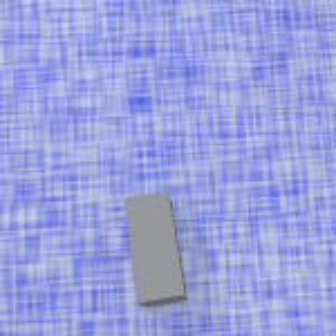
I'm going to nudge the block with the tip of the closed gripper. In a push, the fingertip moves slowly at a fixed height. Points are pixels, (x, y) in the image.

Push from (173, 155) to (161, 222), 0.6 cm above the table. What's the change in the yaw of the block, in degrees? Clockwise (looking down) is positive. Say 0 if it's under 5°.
0

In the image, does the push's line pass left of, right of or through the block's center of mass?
Through it

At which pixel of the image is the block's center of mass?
(156, 250)

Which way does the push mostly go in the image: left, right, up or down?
down
